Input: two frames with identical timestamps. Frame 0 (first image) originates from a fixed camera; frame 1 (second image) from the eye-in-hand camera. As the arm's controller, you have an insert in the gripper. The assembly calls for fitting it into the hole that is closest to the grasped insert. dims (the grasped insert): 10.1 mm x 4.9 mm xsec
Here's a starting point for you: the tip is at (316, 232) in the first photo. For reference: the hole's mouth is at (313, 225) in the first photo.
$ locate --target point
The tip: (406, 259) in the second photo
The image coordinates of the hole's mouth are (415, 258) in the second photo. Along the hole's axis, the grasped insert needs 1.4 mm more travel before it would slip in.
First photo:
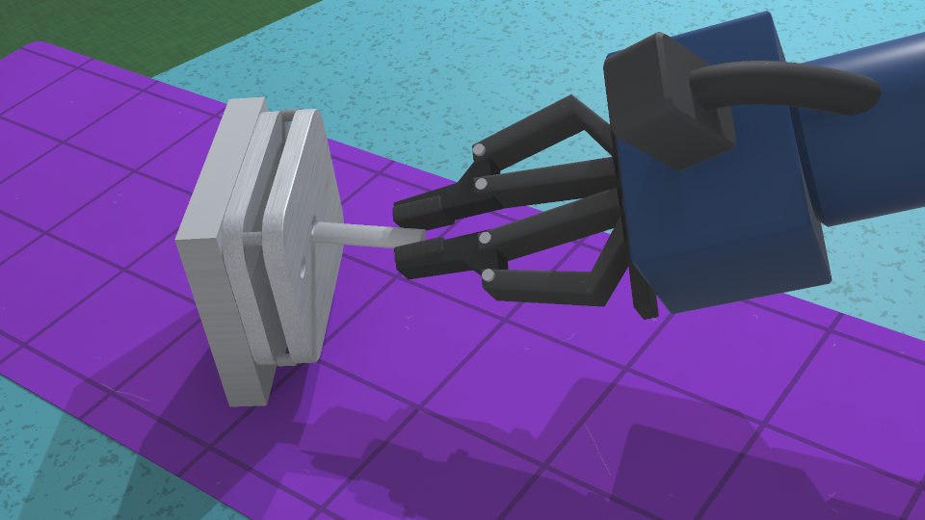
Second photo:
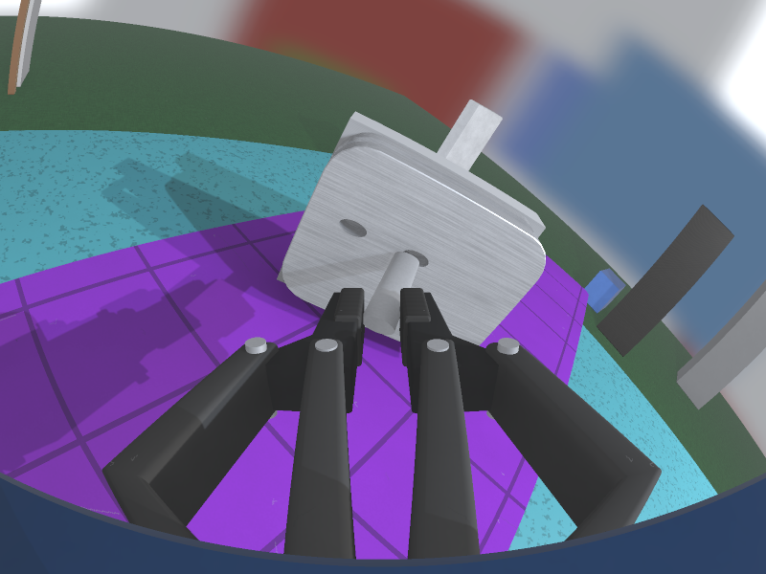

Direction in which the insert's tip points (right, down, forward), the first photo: [-0.96, -0.07, 0.28]
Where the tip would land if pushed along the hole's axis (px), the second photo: (406, 257)
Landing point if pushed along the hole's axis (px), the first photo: (313, 232)

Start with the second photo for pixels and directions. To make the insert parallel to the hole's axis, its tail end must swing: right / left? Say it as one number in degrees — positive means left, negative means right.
-10

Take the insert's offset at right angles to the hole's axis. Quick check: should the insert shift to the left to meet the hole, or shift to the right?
It should shift to the right.

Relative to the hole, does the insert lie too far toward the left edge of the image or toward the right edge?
It lies too far toward the left edge.

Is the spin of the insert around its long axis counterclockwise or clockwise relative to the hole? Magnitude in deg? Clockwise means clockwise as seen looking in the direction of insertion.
Counterclockwise, 9 deg

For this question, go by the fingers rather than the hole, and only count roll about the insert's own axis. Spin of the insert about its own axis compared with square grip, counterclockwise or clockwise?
Clockwise
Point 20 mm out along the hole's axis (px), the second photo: (416, 289)

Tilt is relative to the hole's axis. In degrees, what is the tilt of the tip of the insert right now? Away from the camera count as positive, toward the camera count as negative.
+6°

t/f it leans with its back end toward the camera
true
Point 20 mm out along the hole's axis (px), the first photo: (362, 222)
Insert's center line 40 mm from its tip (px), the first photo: (411, 239)
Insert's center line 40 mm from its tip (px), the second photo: (381, 316)

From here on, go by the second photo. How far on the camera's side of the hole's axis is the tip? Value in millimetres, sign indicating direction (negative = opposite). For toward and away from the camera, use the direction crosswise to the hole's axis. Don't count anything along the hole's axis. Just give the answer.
0.6
